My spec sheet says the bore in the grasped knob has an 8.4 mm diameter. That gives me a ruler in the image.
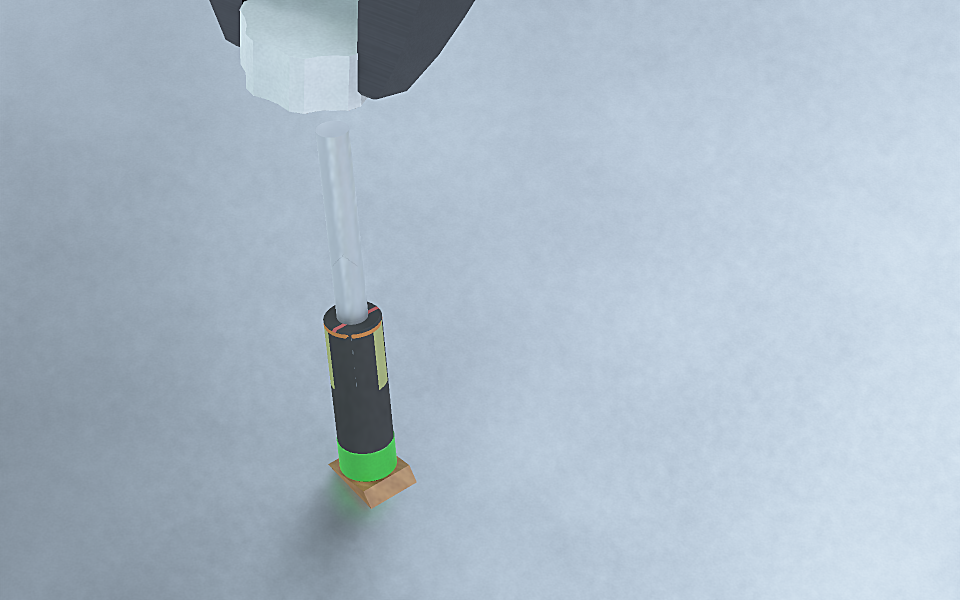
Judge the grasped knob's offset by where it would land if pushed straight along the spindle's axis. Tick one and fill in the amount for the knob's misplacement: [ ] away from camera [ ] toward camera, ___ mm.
Away from camera, 3.7 mm
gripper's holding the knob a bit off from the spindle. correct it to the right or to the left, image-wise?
to the right
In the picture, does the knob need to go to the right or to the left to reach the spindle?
It needs to go to the right.
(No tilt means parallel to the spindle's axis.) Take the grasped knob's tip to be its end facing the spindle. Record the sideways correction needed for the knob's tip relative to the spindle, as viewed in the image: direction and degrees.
Right, 6°
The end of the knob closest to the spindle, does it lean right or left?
It leans left.
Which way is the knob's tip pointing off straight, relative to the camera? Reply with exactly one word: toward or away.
away
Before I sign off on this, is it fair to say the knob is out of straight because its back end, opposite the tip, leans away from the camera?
No
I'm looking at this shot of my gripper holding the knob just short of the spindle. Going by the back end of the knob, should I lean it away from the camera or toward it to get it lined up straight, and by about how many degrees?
Away from the camera, 6°
